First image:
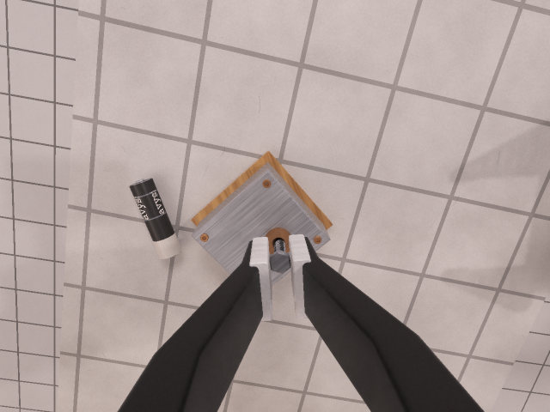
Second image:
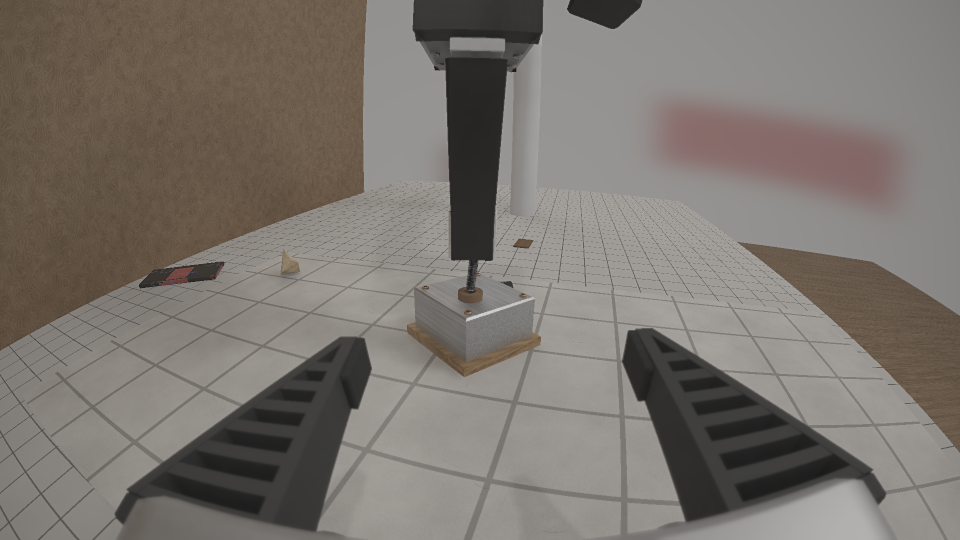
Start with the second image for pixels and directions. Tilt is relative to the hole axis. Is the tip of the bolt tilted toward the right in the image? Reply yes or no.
no
